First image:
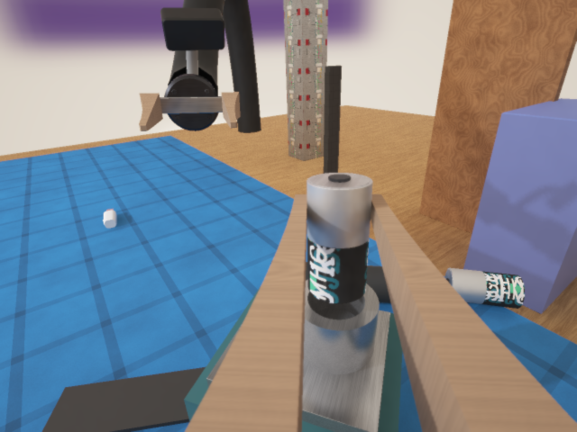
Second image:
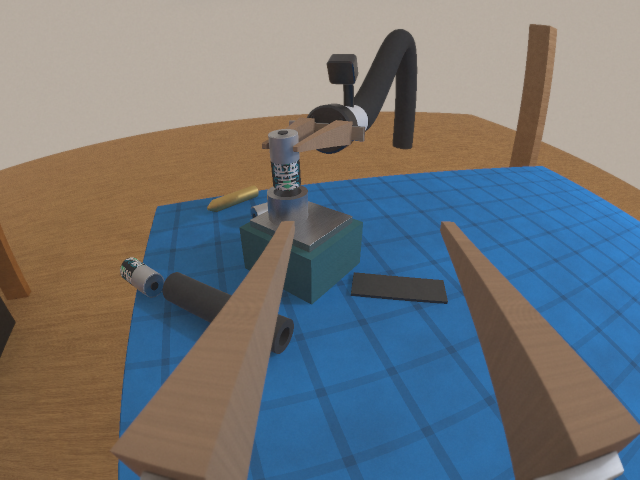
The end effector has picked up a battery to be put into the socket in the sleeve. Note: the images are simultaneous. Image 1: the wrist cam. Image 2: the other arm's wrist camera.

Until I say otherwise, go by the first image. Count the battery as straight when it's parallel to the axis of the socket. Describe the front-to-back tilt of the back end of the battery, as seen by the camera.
Leaning away from the camera

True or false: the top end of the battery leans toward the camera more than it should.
False

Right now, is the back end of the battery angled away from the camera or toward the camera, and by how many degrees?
Away from the camera, 5 degrees
